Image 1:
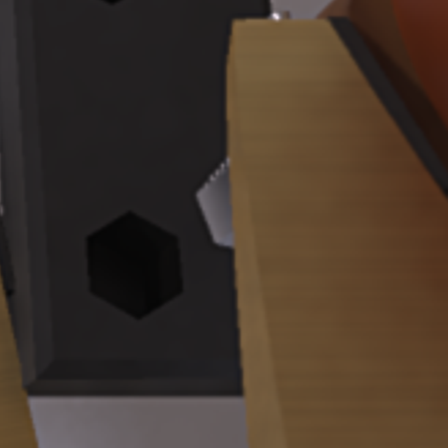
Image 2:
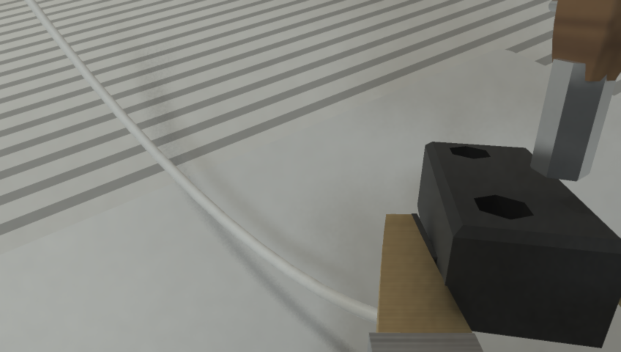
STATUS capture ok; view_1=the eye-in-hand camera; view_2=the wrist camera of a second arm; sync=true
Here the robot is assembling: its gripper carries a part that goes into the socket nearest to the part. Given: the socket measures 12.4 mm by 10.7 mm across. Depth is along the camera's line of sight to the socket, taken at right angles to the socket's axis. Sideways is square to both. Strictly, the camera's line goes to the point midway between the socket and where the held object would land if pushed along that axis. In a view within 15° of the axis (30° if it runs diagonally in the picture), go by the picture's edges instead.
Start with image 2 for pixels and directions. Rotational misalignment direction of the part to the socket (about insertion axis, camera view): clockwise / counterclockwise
counterclockwise
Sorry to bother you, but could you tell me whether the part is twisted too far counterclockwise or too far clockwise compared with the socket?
Counterclockwise
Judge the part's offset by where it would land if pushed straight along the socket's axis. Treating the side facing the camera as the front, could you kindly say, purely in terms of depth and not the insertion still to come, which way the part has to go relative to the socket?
Toward the front
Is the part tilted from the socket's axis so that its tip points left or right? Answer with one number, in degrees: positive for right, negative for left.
1
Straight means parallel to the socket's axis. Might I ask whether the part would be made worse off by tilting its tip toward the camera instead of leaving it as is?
No
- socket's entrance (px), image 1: (134, 264)
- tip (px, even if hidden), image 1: (245, 206)
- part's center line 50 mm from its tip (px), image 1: (398, 100)
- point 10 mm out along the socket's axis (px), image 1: (152, 248)
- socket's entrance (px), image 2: (502, 206)
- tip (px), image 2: (558, 171)
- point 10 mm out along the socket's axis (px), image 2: (512, 162)
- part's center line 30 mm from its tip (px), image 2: (596, 22)
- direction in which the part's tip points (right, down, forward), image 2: [0.01, 0.92, 0.40]
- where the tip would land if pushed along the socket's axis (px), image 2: (550, 201)
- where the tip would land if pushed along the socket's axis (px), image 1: (229, 219)
